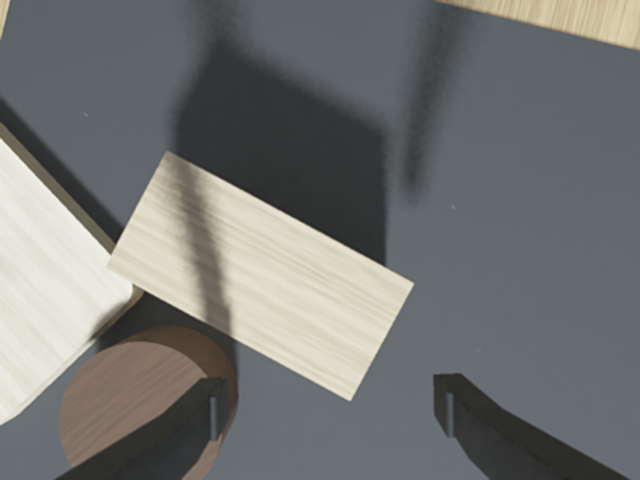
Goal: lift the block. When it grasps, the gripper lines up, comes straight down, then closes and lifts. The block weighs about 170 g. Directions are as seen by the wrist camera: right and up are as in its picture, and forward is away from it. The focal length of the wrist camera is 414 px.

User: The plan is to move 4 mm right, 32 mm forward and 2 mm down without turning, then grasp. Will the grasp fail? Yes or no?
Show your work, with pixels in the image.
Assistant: Open fingertips: (255, 372) and (420, 369)
Their height above the table: 42 mm
Way in: clear.
The fingers overlap it by 25 mm from their tips.
They meet a corner or a slope.
That's too steep for friction to hold.
Answer: Yes

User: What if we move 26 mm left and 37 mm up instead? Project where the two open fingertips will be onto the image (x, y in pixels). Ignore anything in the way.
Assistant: (149, 283) and (352, 278)

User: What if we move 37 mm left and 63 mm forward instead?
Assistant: (180, 346) and (317, 344)
